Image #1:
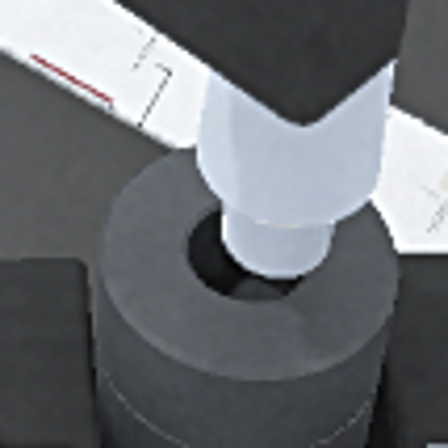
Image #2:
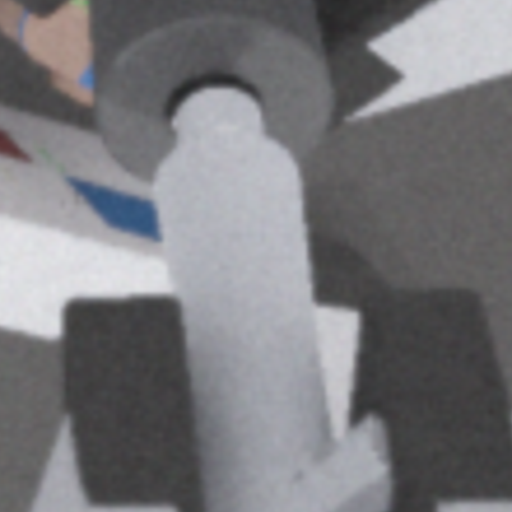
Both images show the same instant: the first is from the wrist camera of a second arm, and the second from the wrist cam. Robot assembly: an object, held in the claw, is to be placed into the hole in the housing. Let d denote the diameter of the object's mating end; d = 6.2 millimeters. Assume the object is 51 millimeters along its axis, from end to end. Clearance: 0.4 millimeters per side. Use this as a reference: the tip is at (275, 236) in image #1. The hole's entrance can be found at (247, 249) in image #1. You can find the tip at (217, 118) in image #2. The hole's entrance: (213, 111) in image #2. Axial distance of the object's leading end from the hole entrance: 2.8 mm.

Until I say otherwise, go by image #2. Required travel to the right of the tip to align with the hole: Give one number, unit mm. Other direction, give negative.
-0.2

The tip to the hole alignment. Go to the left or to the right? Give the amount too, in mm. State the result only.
Left, 0.2 mm
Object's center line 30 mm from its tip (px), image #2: (261, 444)
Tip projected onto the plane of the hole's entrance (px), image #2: (214, 93)

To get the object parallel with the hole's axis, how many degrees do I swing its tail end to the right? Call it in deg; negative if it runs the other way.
0.2
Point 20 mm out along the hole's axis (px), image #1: (277, 3)

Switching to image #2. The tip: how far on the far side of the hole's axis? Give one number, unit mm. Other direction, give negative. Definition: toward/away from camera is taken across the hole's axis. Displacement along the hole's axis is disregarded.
-1.7

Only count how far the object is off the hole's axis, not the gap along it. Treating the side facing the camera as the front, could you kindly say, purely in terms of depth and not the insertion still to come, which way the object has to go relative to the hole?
Toward the back
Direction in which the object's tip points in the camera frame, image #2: [0.01, -0.58, 0.81]
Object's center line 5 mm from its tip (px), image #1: (284, 178)
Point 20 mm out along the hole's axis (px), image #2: (241, 311)
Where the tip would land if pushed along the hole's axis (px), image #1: (271, 266)
